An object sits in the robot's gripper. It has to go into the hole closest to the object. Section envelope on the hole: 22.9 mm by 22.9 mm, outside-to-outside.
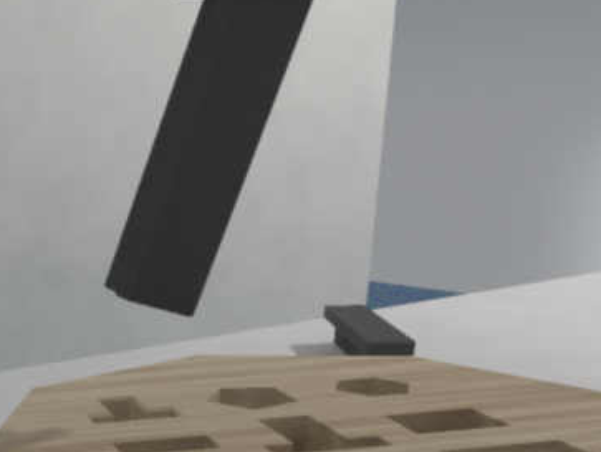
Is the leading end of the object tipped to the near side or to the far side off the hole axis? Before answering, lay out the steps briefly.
If it were straight, the object would be seen about 80° from end-on
It's seen about 86° from end-on
Its top leans 86 - 80 = 6° to the far side, so its leading end points to the near side
So: near side
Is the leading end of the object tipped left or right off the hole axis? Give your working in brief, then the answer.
Leading end at (137, 300)
50 mm back along its center line: (205, 108)
If it were straight, that would be at (139, 99)
The difference has a component of 67.4 px right
At about 4.07 px/mm, that's 67.4 / 4.07 = 16.6 mm
Its top leans asin(16.6 / 50) = 19° that way, so its leading end points left
So: left
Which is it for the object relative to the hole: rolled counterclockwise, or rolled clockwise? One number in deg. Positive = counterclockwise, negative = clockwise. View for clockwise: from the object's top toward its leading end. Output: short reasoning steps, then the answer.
Across its leading end, its midline runs from (107, 291) to (166, 307)
Matched to the hole, that would run from (101, 289) to (172, 310)
So it's rolled about 19° counterclockwise
So: 19
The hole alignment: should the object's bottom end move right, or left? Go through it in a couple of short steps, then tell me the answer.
Leading end at (137, 300), hole at (126, 407)
Gap along the axis ≈ 29.0 mm
Pushed straight in, it lands at (135, 404)
Its miss has a component of 9.8 px right
Scale that way ≈ 3.64 px/mm
Offset = 9.8 / 3.64 = 2.7 mm
So: left
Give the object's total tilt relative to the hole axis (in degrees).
20
